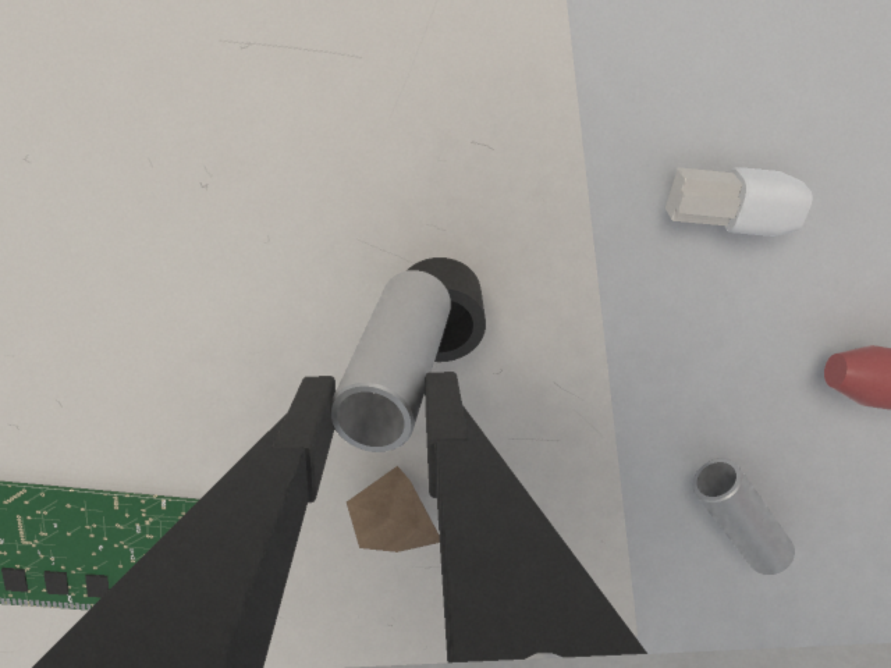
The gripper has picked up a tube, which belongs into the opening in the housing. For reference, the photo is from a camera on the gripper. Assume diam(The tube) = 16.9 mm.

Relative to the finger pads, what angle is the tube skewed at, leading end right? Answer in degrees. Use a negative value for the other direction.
11

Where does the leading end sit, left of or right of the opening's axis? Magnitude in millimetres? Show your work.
Leading end at [416, 301], opening at [440, 326]
Gap along the axis ≈ 9.8 mm
Pushed straight in, it lands at [415, 280]
Its miss has a component of 22.8 px left
Scale that way ≈ 3.86 px/mm
Offset = 22.8 / 3.86 = 5.9 mm
Answer: Left, 5.9 mm

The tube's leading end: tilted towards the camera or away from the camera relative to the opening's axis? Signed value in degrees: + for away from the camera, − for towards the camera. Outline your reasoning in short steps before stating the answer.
Leading end at [416, 301]
30 mm back along its center line: [390, 369]
If it were straight, that would be at [418, 379]
The difference has a component of 9.2 px towards the camera
At about 3.66 px/mm, that's 9.2 / 3.66 = 2.5 mm
Its rear end leans asin(2.5 / 30) = 5° that way, so its leading end points away from the camera
Answer: 5

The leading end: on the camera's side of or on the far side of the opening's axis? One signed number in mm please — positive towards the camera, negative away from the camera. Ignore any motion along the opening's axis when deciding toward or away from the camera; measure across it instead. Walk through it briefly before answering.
Leading end at [416, 301], opening at [440, 326]
Gap along the axis ≈ 9.8 mm
Pushed straight in, it lands at [415, 280]
Its miss has a component of 47.8 px towards the camera
Scale that way ≈ 3.2 px/mm
Offset = 47.8 / 3.2 = 14.9 mm
Answer: 14.9
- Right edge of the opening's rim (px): [473, 325]
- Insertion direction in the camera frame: [-0.05, -0.59, 0.81]
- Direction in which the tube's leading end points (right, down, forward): [0.16, -0.51, 0.84]
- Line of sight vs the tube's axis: 31 deg
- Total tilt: 12 deg
